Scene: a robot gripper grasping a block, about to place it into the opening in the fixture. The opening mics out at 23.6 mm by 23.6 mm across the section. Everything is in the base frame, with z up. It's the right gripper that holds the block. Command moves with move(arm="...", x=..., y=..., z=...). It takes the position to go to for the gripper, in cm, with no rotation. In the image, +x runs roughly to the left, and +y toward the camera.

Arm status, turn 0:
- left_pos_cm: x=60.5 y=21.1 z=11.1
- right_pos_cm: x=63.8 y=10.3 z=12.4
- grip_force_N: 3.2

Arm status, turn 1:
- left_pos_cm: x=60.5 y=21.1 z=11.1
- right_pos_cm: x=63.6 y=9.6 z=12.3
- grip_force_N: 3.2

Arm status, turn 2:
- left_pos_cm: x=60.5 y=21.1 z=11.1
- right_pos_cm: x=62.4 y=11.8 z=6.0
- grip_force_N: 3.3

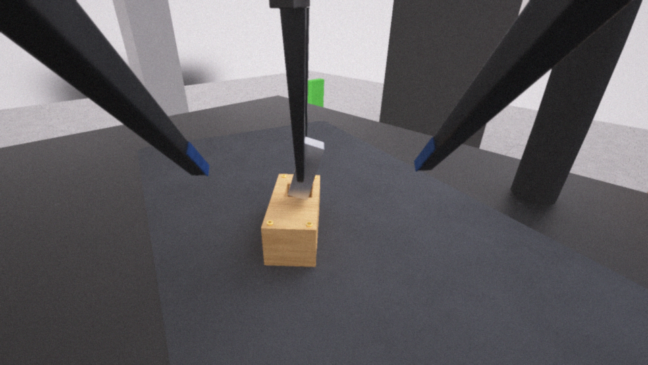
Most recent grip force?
3.3 N
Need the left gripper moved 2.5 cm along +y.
move(arm="left", x=60.5, y=23.6, z=11.1)
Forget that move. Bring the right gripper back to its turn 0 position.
move(arm="right", x=63.8, y=10.3, z=12.4)
